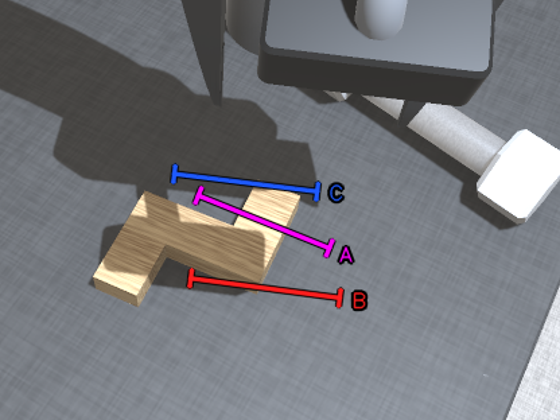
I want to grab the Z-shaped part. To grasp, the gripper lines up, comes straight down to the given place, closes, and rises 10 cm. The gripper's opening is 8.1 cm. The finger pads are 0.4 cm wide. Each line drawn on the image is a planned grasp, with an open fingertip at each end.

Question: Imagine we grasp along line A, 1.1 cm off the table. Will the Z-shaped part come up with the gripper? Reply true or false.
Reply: true
